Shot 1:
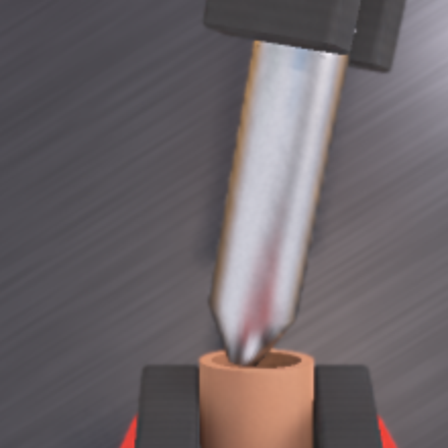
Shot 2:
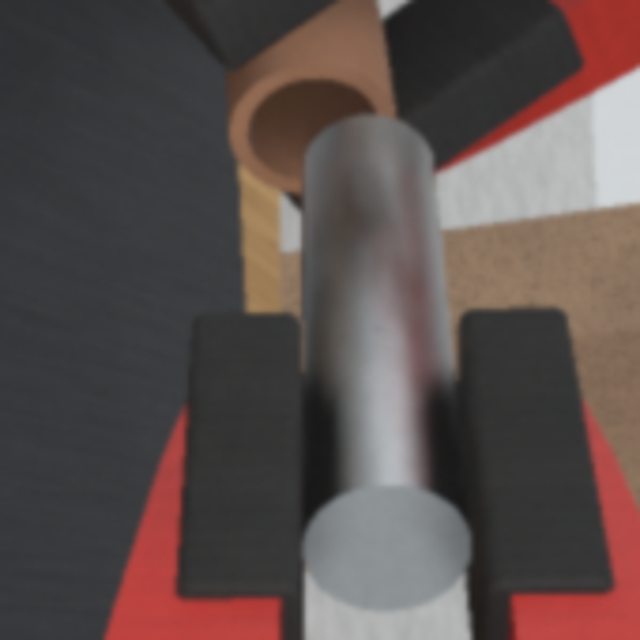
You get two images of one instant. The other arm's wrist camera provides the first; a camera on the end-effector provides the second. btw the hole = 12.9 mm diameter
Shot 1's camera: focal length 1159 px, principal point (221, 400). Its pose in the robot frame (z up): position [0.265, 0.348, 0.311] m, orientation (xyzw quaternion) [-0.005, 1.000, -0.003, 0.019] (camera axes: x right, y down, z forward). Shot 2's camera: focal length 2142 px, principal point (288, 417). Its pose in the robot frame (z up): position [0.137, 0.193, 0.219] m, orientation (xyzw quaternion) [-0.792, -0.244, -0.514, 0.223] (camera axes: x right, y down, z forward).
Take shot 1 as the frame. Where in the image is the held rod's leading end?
(242, 363)
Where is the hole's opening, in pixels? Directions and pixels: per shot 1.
(256, 359)
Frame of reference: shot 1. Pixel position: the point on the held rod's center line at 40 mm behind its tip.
(298, 67)
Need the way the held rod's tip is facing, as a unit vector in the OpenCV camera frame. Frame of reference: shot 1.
[-0.18, 0.96, 0.23]
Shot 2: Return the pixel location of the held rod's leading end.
(366, 132)
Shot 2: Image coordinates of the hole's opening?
(313, 130)
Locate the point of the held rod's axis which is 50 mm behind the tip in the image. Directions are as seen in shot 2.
(382, 456)
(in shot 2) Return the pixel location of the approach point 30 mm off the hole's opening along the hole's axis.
(338, 351)
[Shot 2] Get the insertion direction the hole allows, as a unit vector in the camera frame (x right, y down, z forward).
[-0.07, -0.74, 0.67]
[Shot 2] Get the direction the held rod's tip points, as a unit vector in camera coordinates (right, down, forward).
[0.00, -0.61, 0.79]
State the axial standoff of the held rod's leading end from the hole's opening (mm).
0.5 mm
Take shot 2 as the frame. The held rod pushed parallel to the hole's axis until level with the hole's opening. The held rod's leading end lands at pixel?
(365, 129)
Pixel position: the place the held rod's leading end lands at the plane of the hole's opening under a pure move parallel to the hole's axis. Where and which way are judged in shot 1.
(242, 366)
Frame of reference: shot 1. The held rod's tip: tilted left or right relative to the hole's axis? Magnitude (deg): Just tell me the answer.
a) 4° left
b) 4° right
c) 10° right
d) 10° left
d
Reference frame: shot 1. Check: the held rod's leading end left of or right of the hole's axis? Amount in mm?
left, 2.0 mm
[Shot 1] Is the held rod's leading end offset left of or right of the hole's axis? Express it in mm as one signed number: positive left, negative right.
2.0
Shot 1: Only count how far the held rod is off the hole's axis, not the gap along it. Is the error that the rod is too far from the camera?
No
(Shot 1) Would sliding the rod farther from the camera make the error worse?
No
